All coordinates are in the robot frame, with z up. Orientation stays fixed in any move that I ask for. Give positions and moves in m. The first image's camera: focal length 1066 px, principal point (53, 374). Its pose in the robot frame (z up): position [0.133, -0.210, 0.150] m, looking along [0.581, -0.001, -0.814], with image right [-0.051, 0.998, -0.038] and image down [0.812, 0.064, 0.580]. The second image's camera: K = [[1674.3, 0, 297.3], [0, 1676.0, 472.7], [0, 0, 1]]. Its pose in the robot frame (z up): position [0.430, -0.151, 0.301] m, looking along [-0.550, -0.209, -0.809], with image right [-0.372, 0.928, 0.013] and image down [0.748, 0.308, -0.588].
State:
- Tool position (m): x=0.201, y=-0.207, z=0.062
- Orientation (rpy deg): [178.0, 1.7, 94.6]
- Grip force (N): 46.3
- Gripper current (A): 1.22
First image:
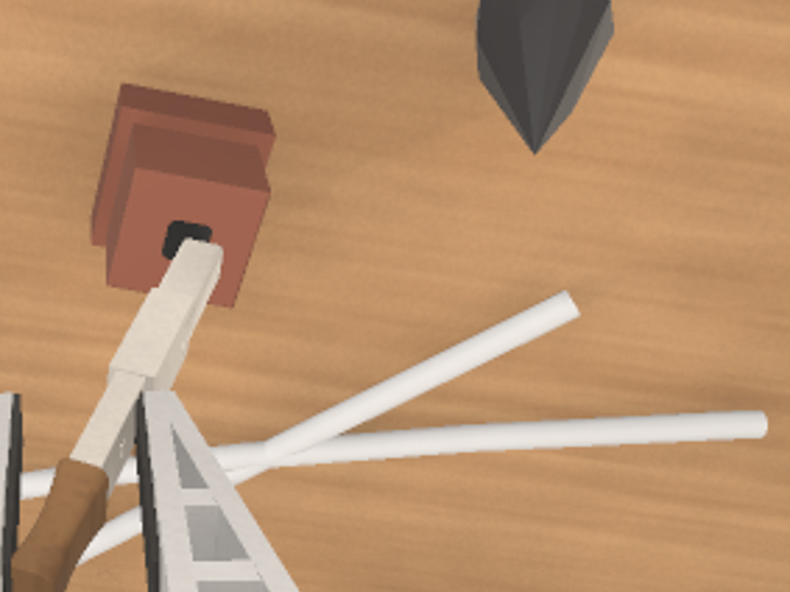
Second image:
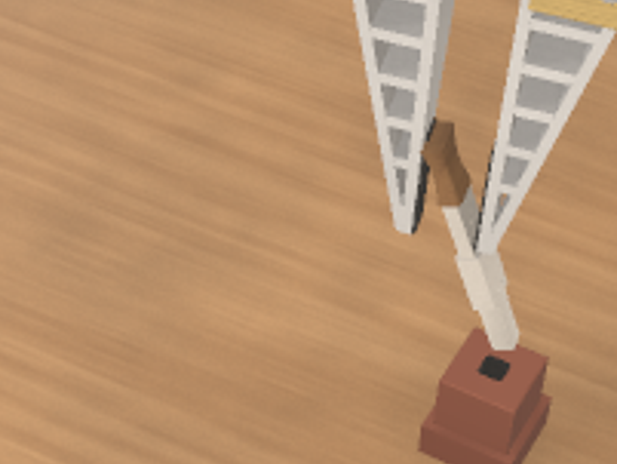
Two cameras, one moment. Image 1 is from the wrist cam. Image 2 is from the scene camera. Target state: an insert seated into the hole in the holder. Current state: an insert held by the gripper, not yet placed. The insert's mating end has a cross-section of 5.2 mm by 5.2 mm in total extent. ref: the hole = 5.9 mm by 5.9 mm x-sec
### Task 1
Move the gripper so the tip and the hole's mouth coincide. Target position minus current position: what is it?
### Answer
x=0.002, y=-0.001, z=-0.007

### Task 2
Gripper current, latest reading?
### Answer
1.22 A

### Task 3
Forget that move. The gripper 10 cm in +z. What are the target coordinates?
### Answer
x=0.201, y=-0.207, z=0.162
